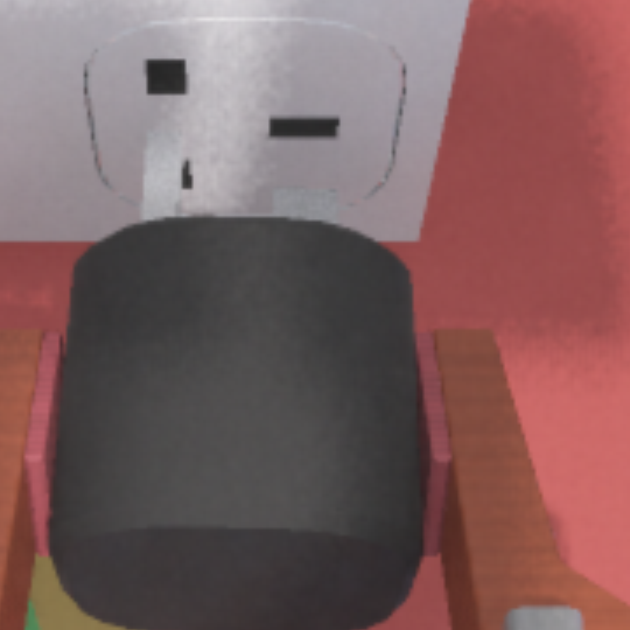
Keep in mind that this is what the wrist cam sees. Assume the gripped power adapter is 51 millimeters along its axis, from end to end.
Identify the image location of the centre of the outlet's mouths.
(244, 128)
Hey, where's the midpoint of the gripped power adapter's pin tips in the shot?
(244, 193)
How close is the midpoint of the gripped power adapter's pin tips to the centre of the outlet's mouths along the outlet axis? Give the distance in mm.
8.4 mm
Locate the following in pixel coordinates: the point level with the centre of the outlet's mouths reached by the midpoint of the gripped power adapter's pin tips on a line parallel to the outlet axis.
(244, 137)
